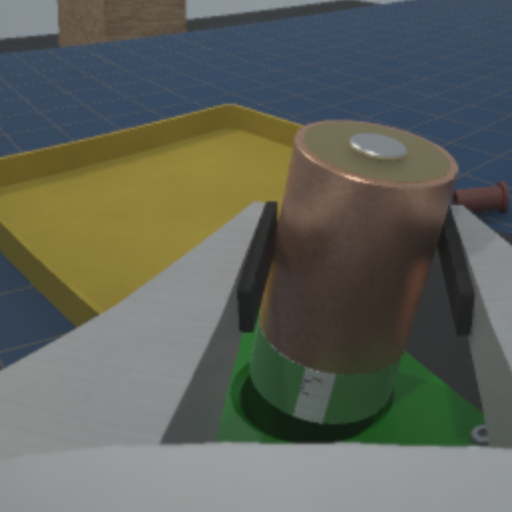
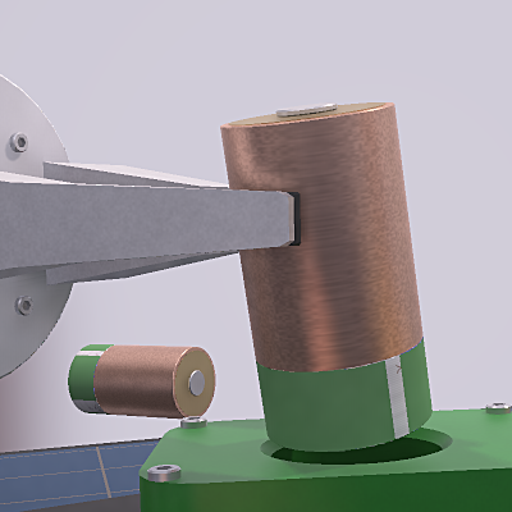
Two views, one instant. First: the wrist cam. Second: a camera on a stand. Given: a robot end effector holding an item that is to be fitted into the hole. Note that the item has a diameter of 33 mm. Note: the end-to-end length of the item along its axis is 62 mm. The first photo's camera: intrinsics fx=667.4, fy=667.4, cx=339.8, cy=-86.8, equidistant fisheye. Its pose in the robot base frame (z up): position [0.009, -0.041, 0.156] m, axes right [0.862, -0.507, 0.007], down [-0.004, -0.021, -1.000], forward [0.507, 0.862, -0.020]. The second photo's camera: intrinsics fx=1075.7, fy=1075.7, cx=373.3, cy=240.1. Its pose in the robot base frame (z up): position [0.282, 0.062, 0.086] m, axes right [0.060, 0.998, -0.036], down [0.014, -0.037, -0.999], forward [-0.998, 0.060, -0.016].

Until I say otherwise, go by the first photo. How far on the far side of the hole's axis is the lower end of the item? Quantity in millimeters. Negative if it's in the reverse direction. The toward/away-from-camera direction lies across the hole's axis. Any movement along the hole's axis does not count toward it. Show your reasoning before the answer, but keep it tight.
The first photo: lower end at [320, 377], hole at [312, 390]
The second photo: lower end at [349, 420], hole at [356, 442]
Let g be the gap along the axis, d the offset away from the first photo's camera, and s the offset to the right in the first photo
s ≈ 2.0 mm
In the first photo it looks 3.3 mm out along the axis: 0.74 g + 0.67 d - 0.01 s = 3.3
In the second photo it looks 4.3 mm out along the axis: 0.98 g - 0.09 d - 0.18 s = 4.3
Solving: g = 4.7 mm, d = -0.3 mm
=> -0.3

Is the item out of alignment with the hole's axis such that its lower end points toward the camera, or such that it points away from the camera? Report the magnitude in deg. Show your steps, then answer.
If it were straight, the item would be seen about 49° from end-on
It's seen about 49° from end-on
Its back end leans 49 - 49 = 0°
=> 0°

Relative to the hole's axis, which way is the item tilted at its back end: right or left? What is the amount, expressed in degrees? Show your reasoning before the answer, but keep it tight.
Lower end at [320, 377]
50 mm back along its center line: [366, 197]
If it were straight, that would be at [319, 193]
The difference has a component of 46.3 px right
At about 4.95 px/mm, that's 46.3 / 4.95 = 9.4 mm
Its back end leans asin(9.4 / 50) = 11° that way, so its lower end points left
=> right, 11°
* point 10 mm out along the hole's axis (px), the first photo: [311, 359]
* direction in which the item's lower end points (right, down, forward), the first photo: [-0.19, 0.98, 0.03]
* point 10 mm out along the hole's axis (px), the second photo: [354, 392]
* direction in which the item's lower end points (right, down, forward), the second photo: [0.13, 0.98, 0.18]
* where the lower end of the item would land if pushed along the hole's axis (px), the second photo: [350, 444]
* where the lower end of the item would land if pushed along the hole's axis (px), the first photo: [320, 391]
